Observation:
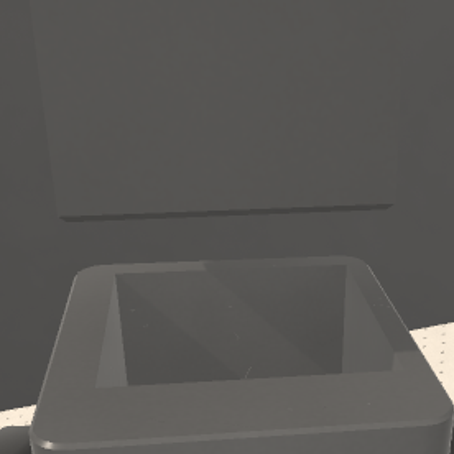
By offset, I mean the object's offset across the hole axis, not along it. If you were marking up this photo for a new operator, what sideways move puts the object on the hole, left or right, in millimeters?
Right, 2.6 mm
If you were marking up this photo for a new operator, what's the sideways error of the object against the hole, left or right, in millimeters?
Left, 2.6 mm
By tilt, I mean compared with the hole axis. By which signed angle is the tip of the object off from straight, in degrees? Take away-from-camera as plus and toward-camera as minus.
-5.2°
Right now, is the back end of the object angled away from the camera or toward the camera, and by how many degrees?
Away from the camera, 5.2 degrees
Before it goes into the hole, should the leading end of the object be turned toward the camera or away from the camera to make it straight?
away
